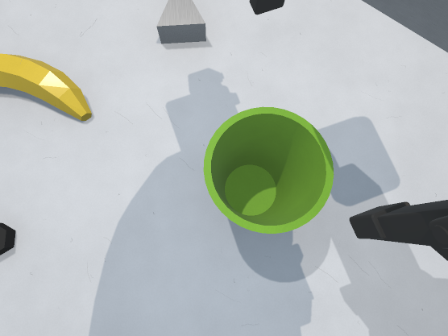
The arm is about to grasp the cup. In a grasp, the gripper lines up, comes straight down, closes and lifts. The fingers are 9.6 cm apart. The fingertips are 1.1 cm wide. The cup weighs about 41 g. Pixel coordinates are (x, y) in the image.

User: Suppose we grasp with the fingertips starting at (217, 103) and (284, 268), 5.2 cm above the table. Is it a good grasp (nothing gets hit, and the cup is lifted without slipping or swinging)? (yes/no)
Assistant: yes
